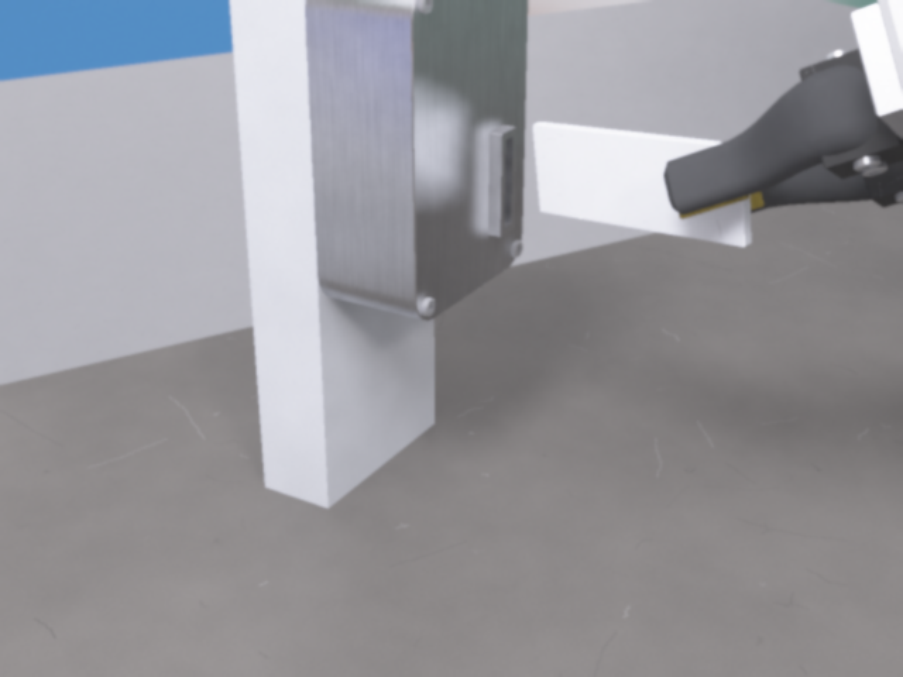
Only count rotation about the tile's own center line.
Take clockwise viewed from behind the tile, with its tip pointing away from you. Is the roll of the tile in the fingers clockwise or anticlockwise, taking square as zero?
Anticlockwise

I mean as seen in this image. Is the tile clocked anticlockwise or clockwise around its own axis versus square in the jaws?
Anticlockwise

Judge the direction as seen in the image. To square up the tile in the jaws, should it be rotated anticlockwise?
No
